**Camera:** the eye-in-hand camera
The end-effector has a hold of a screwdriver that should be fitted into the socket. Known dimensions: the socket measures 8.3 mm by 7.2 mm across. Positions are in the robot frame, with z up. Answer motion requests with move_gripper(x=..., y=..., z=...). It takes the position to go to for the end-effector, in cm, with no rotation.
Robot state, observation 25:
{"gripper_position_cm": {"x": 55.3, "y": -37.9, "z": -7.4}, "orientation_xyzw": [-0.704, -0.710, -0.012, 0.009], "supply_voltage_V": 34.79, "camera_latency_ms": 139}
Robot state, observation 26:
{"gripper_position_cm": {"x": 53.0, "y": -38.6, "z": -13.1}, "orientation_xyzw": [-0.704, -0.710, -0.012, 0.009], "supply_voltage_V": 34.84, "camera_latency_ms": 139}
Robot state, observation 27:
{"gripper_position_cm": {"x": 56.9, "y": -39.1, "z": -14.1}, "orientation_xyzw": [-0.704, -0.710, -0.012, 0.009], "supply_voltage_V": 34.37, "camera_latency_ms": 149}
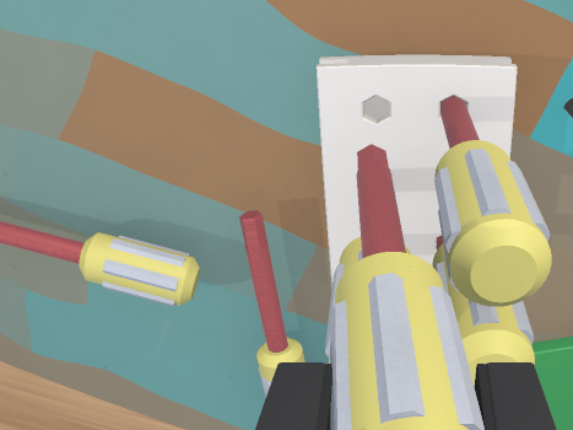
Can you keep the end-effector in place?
move_gripper(x=56.9, y=-39.1, z=-14.1)
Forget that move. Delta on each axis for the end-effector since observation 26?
{"x": 3.9, "y": -0.5, "z": -1.0}
